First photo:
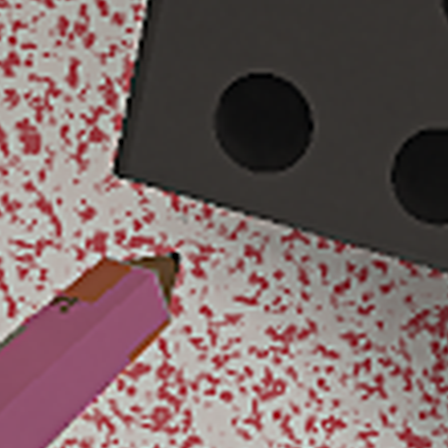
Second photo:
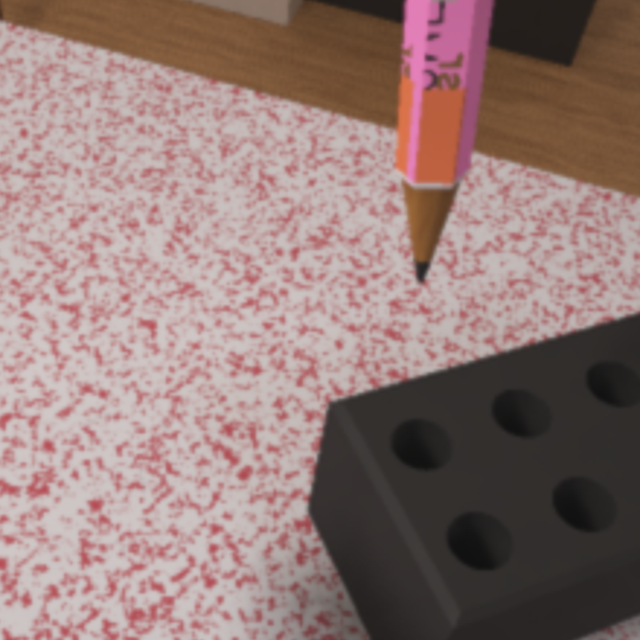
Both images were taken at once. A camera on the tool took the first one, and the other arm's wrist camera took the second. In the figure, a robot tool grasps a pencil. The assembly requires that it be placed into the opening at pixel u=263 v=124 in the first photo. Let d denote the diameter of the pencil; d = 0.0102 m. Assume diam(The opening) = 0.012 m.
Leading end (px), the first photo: [176, 257]
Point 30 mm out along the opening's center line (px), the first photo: [247, 187]
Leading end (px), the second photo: [420, 282]
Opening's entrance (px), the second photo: [421, 444]
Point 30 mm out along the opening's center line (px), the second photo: [462, 335]
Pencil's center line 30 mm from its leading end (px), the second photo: [441, 82]
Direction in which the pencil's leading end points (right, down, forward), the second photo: [0.05, 0.66, 0.75]
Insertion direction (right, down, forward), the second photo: [-0.06, 0.53, 0.84]
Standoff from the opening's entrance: 38.8 mm
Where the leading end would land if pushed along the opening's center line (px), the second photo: [376, 432]
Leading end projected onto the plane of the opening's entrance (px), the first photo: [206, 166]
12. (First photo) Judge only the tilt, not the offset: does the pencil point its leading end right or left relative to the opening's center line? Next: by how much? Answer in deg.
Right, 11°
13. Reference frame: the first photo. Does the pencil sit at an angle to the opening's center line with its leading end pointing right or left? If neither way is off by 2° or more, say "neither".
Right
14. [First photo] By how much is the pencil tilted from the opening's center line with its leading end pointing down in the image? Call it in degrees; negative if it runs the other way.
1
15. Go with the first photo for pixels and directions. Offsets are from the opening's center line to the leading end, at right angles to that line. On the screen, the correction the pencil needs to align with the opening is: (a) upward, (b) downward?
(a) upward
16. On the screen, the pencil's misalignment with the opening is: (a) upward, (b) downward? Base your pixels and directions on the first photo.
(b) downward
